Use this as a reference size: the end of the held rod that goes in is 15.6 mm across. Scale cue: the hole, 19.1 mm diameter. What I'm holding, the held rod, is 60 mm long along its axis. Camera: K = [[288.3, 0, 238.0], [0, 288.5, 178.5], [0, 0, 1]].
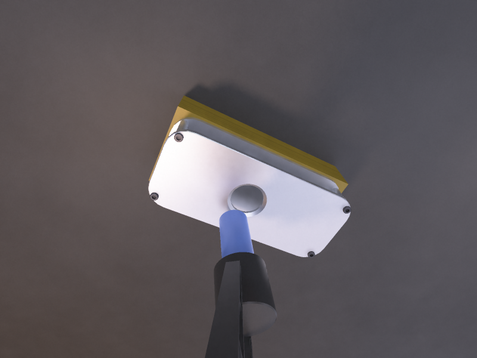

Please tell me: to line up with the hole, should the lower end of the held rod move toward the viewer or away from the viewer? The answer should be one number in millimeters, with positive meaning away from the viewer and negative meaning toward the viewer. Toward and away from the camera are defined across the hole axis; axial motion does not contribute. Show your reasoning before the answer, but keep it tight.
Leading end at (232, 218), hole at (247, 200)
Gap along the axis ≈ 8.0 mm
Pushed straight in, it lands at (232, 210)
Its miss has a component of 8.0 px away from the viewer
Scale that way ≈ 1.44 px/mm
Offset = 8.0 / 1.44 = 5.6 mm
Final answer: -5.6
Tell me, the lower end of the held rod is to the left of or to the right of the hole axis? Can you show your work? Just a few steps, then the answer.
Leading end at (232, 218), hole at (247, 200)
Gap along the axis ≈ 8.0 mm
Pushed straight in, it lands at (232, 210)
Its miss has a component of 15.2 px to the left
Scale that way ≈ 1.73 px/mm
Offset = 15.2 / 1.73 = 8.8 mm
Final answer: Left
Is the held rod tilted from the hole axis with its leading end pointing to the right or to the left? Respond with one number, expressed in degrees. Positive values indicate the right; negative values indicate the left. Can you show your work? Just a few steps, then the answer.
Leading end at (232, 218)
50 mm back along its center line: (243, 298)
If it were straight, that would be at (235, 292)
The difference has a component of 8.2 px to the right
At about 2.44 px/mm, that's 8.2 / 2.44 = 3.4 mm
Its tail end leans asin(3.4 / 50) = 4° that way, so its leading end points to the left
Final answer: -4
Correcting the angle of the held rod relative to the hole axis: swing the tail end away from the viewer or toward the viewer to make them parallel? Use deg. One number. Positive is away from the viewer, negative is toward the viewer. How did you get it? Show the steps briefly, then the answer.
If it were straight, the held rod would be seen about 37° from end-on
It's seen about 42° from end-on
Its tail end leans 42 - 37 = 5° away from the viewer, so its leading end points toward the viewer
Final answer: -5
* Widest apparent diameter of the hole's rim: 33 px
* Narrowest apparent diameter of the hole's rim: 28 px
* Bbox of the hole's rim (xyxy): [230, 186, 263, 214]
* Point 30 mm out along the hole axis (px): (251, 235)
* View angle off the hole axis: 33 deg
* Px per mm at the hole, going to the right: 1.7
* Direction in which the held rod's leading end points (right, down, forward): [-0.11, -0.55, 0.83]
